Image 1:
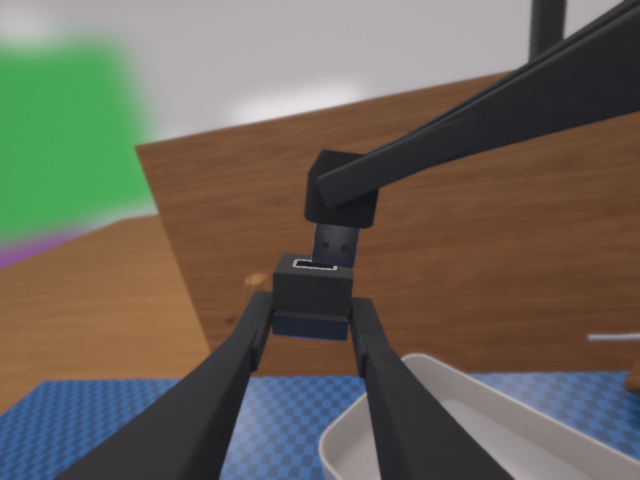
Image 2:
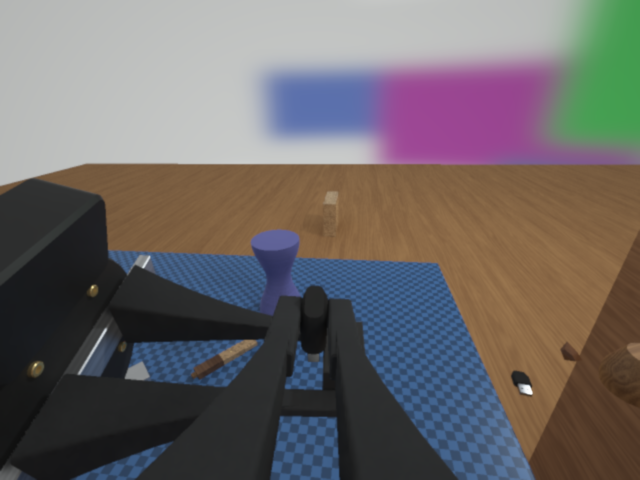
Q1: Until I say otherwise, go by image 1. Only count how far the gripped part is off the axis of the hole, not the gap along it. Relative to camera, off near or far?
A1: Near

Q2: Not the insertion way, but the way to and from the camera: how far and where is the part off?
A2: 13 mm too close to the camera

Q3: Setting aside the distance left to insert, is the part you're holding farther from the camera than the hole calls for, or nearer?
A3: Nearer

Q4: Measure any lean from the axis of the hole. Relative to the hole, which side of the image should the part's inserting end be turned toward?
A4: Right

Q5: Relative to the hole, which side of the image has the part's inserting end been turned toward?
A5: Left

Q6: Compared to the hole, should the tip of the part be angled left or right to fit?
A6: Right.

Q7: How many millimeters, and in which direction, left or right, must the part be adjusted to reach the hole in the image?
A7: 5 mm, left

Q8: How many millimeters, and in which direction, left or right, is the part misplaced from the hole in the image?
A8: 5 mm, right

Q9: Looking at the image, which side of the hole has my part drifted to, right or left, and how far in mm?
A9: Right, 5 mm
